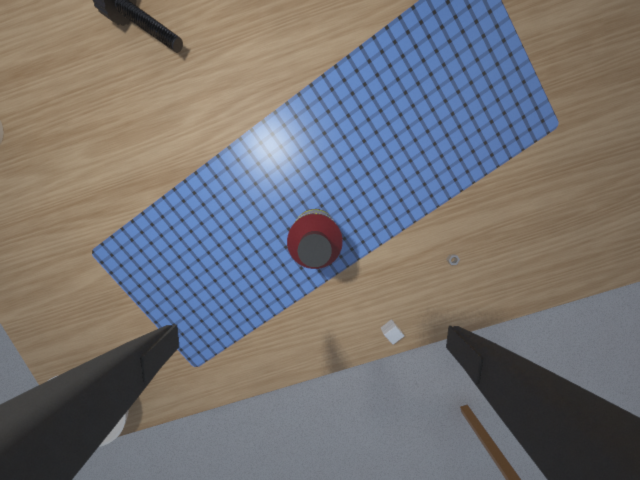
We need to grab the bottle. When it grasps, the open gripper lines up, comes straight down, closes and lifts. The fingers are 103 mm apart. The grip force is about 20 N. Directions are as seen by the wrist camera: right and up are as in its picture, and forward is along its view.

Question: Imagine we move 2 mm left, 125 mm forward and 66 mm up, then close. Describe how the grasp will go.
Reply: The fingers miss it, and close on air.
